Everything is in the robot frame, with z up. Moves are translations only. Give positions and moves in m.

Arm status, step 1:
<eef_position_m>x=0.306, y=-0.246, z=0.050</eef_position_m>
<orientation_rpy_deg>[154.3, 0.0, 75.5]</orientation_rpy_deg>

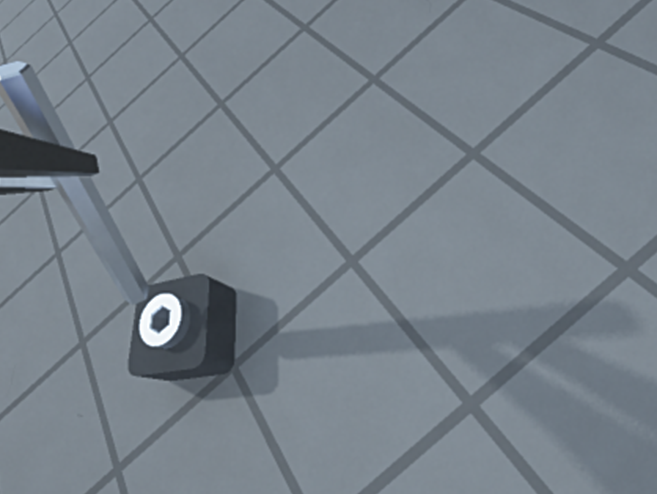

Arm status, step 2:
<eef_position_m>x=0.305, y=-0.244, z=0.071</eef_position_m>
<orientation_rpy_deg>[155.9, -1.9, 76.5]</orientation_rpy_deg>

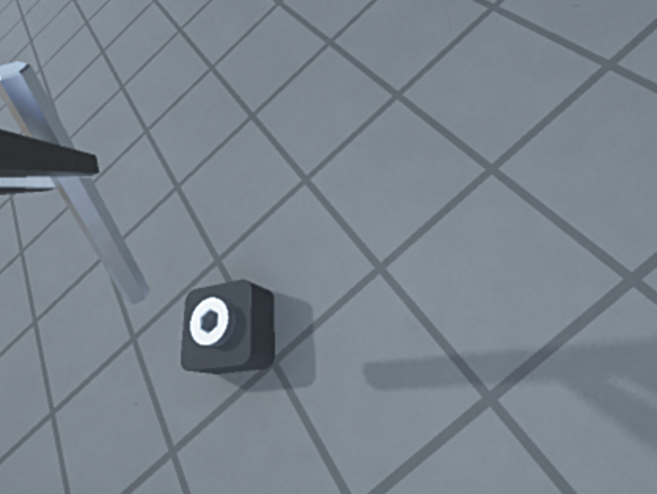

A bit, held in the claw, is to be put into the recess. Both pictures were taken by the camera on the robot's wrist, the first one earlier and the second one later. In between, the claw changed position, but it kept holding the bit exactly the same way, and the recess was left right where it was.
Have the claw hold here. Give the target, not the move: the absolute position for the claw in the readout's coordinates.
x=0.305, y=-0.244, z=0.071
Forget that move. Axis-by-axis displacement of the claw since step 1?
x=-0.001, y=0.002, z=0.021
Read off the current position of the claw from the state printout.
x=0.305, y=-0.244, z=0.071
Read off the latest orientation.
[155.9, -1.9, 76.5]
